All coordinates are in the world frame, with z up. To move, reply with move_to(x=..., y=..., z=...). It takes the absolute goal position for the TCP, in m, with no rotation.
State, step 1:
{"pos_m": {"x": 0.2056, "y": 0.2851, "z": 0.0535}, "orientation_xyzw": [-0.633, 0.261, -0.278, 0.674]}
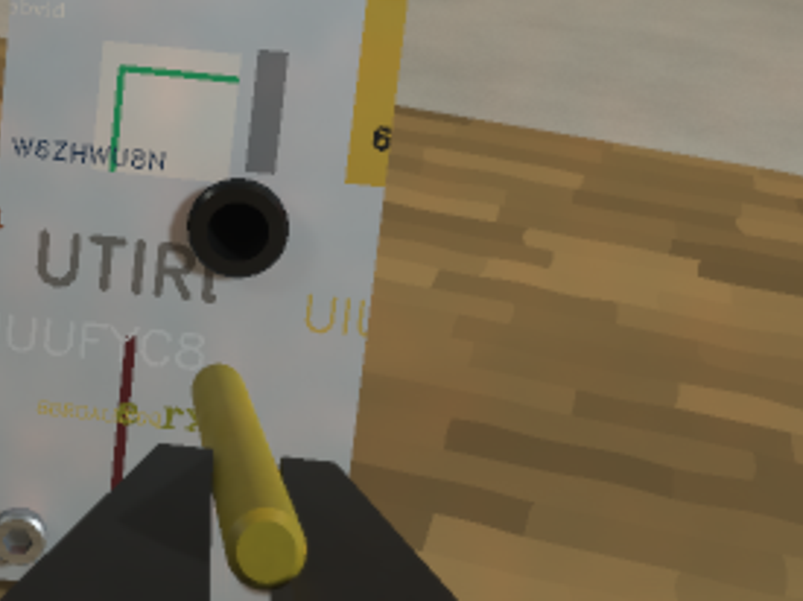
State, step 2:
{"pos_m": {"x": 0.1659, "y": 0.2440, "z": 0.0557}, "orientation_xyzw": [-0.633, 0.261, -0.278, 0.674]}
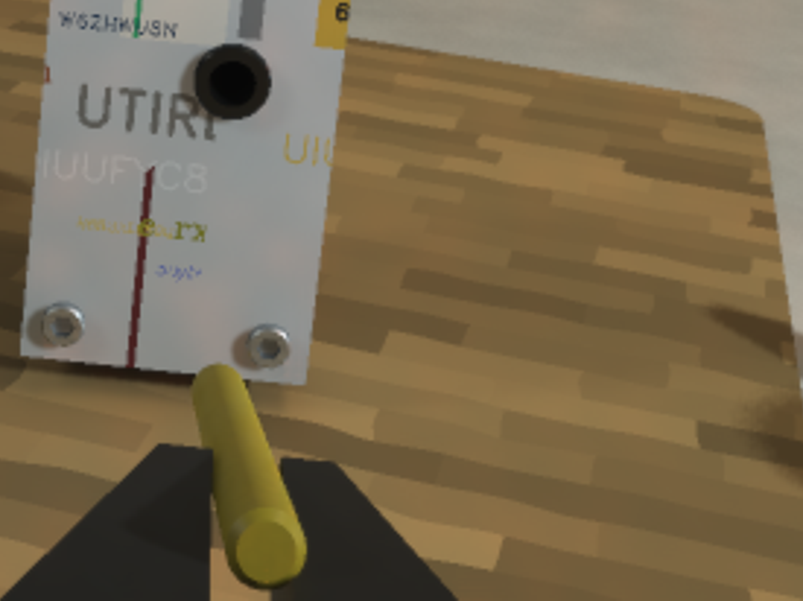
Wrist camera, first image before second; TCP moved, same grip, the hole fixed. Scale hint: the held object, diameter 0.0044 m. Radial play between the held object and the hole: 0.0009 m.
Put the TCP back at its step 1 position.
move_to(x=0.2056, y=0.2851, z=0.0535)

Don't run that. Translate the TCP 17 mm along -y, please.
move_to(x=0.1659, y=0.2270, z=0.0557)
